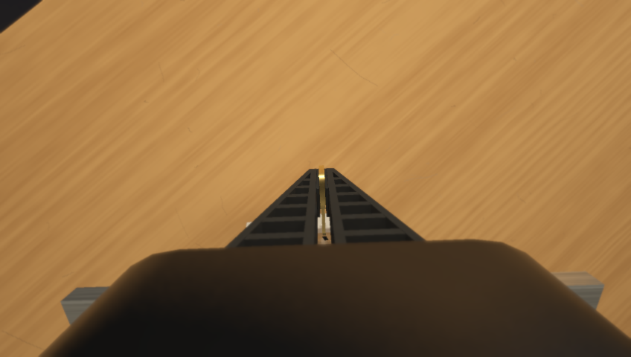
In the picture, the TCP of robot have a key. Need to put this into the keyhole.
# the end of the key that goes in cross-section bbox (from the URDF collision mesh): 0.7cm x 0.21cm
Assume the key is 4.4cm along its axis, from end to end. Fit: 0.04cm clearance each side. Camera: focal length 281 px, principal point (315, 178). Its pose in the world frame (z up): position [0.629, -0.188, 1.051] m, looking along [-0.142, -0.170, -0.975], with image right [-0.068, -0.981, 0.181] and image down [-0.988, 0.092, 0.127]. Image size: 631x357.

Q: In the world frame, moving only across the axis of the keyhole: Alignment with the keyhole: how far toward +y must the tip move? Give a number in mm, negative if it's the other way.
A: -0.3
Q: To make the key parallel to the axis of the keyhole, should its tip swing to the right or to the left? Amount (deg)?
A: right, 1°
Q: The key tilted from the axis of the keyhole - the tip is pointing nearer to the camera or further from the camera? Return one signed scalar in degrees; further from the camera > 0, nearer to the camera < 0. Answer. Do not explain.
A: 11
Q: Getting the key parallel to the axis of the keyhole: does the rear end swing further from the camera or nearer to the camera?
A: further
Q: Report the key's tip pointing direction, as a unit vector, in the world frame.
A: [-0.98, -0.01, -0.19]
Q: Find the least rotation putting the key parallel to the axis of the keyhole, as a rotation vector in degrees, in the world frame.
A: [0, 11, -1]
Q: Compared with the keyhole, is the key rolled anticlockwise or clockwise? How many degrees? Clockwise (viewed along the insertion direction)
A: Hard to tell from this view: probably between 30° clockwise and 13° anticlockwise. A closer look or another angle would help.
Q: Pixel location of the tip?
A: (324, 234)
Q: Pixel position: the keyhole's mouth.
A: (325, 238)
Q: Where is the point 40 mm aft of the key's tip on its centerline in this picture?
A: (321, 174)
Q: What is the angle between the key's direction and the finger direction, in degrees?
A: 90°
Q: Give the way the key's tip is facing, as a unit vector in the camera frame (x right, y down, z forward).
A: [0.05, 0.94, 0.32]
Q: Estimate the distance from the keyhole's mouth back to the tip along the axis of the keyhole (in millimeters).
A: 2.0 mm
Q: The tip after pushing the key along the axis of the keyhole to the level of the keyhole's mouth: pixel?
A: (324, 237)
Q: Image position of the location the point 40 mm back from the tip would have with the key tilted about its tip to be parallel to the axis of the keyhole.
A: (319, 172)
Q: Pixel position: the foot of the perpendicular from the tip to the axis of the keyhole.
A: (325, 235)
